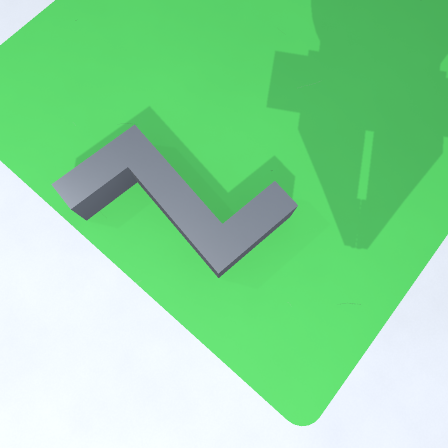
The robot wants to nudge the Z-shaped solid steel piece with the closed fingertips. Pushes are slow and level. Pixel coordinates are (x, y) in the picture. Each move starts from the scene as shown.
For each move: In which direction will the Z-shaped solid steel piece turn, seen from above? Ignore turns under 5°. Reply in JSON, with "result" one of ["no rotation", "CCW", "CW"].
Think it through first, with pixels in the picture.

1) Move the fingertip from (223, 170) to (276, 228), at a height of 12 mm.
Center of mass: (176, 201)
Looking along the push, its line passes 29 mm left of the center of mass.
Pushing on the left turns it clockwise.
Answer: {"result": "CW"}

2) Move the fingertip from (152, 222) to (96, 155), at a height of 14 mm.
Center of mass: (176, 201)
Looking along the push, its line passes 16 mm left of the center of mass.
Pushing on the left turns it clockwise.
Answer: {"result": "CW"}

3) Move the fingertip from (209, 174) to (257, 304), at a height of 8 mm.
Center of mass: (176, 201)
Looking along the push, its line passes 21 mm left of the center of mass.
Pushing on the left turns it clockwise.
Answer: {"result": "CW"}
